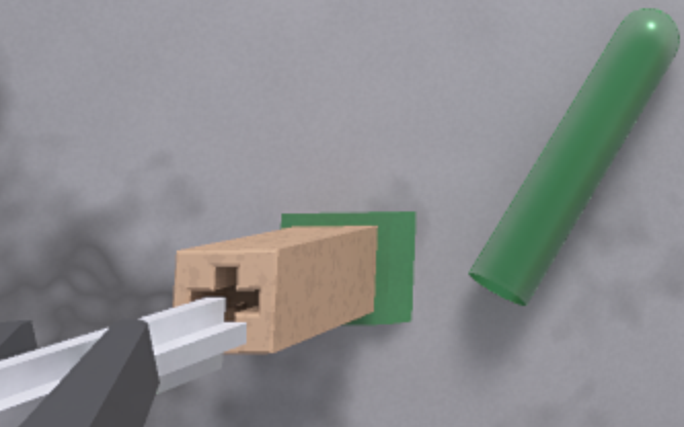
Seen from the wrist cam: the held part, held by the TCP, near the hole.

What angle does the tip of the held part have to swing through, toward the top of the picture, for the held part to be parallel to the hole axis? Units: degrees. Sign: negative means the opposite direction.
0

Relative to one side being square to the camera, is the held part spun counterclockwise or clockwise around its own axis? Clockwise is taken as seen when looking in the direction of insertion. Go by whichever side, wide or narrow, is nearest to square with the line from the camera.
clockwise

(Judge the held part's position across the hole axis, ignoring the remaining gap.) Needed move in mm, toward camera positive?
-1.6 mm

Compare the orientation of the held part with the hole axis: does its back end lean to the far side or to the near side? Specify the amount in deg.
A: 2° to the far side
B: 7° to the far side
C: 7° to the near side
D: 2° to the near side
B

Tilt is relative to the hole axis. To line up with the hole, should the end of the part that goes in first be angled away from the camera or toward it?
away

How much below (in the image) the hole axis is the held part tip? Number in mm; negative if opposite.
3.6

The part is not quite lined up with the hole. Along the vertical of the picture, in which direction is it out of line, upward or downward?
Downward

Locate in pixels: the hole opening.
(222, 302)

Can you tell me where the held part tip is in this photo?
(213, 332)

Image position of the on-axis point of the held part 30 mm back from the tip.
(67, 384)

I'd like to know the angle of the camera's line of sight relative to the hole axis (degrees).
24°

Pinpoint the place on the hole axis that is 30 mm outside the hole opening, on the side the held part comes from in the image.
(113, 335)

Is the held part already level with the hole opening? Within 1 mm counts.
no

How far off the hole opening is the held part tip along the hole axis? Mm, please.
8.4 mm

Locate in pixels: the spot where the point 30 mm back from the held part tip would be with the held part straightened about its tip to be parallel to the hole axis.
(97, 373)

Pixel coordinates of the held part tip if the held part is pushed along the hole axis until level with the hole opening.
(240, 323)

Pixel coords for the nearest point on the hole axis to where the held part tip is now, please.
(195, 310)
